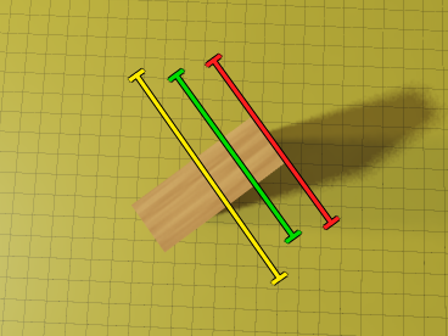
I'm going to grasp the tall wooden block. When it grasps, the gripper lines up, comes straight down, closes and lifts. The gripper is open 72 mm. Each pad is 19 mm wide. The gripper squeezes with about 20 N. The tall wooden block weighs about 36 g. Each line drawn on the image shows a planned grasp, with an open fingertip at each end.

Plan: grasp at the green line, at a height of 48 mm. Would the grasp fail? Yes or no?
No
